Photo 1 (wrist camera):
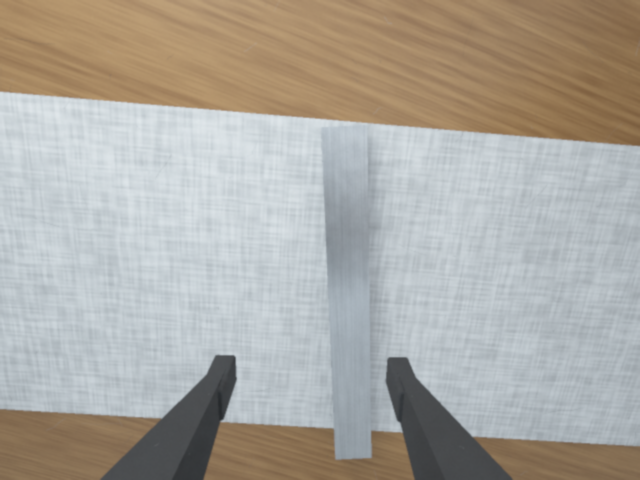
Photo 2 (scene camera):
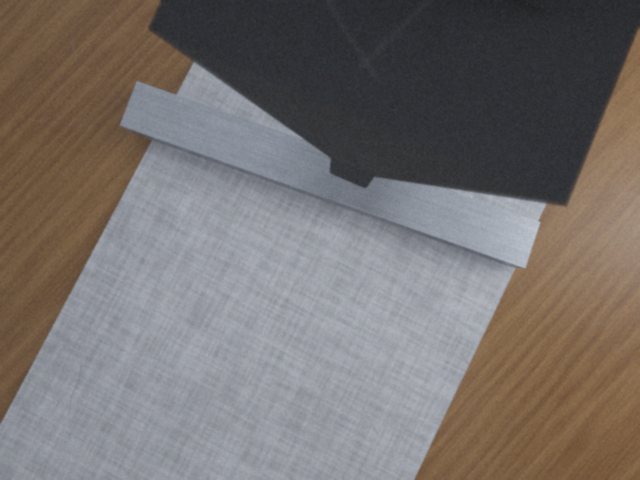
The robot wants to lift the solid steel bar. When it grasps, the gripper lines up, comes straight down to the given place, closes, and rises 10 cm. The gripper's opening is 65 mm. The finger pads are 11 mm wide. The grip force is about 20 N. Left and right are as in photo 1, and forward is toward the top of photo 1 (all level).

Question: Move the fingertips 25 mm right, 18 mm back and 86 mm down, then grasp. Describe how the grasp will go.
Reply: It's held firmly, and lifts cleanly.

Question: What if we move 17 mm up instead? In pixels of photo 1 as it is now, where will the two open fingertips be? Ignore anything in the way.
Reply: (227, 394) and (394, 396)

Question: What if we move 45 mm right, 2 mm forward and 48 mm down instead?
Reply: (335, 313) and (451, 315)
